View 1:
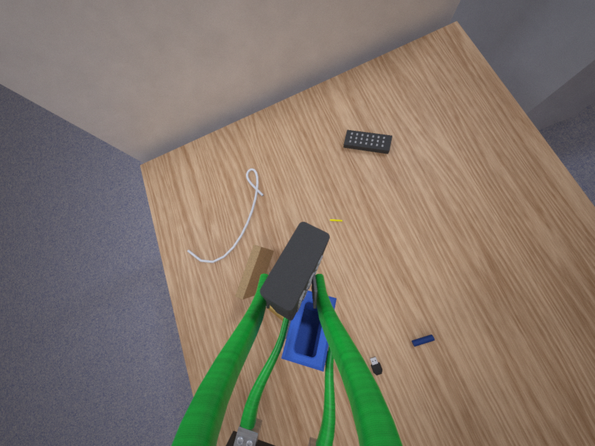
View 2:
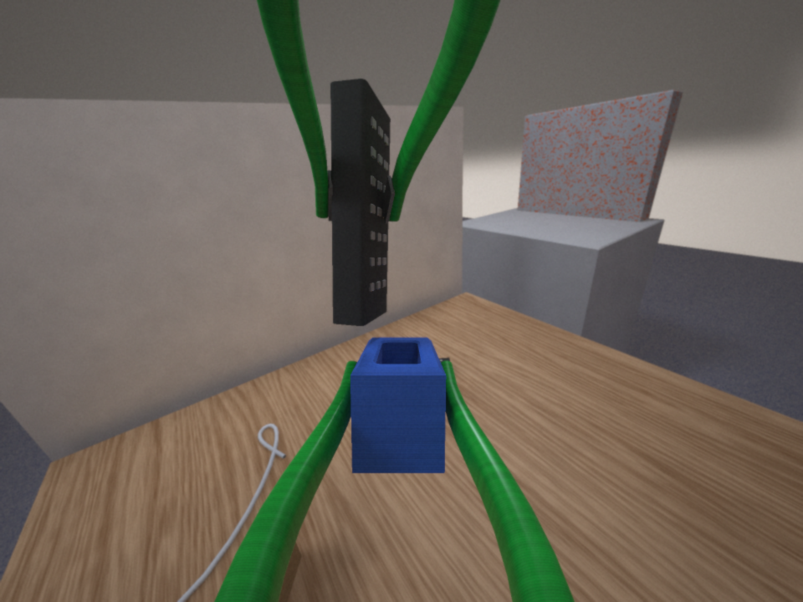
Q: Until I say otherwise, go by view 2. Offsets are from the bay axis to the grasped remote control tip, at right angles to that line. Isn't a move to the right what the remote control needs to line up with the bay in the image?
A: Yes
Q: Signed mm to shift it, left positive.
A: -17.9 mm
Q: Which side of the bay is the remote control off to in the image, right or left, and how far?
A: Left, 17.9 mm
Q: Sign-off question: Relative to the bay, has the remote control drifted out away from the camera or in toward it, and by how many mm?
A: Out away from the camera, 21.9 mm
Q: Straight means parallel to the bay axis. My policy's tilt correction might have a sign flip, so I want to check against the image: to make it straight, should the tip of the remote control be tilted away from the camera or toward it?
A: The tip should be tilted toward the camera.
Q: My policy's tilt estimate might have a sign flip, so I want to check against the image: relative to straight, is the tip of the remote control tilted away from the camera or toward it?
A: The tip is tilted away from the camera.
